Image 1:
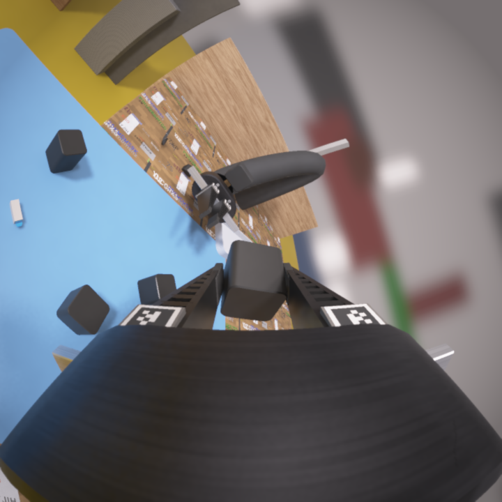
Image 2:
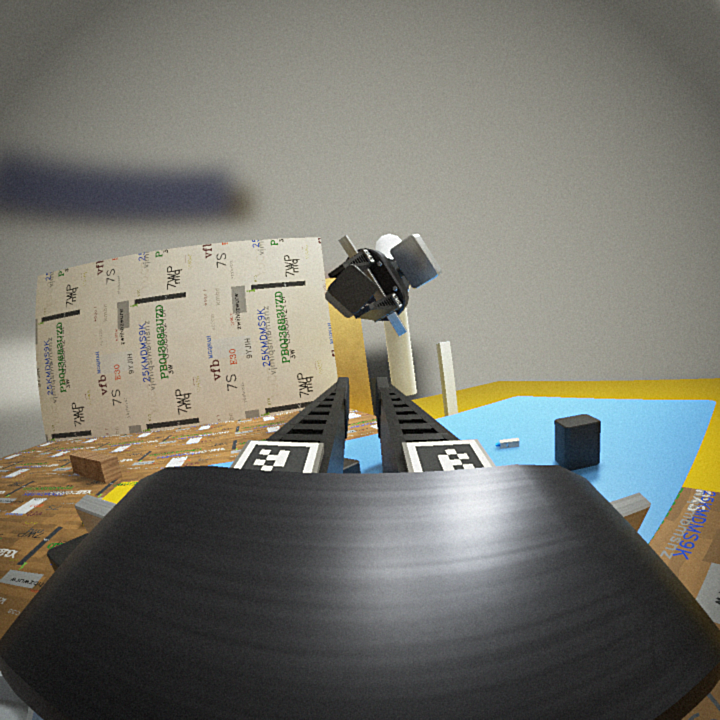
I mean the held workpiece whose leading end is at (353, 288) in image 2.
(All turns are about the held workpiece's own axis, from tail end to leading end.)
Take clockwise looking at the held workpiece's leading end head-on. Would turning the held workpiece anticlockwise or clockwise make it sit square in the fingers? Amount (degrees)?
Clockwise, 16°

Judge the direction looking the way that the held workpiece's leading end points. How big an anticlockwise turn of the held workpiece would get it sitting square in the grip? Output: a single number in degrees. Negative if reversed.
16

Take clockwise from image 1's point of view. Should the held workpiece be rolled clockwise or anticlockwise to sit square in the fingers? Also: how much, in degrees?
Anticlockwise, 16°
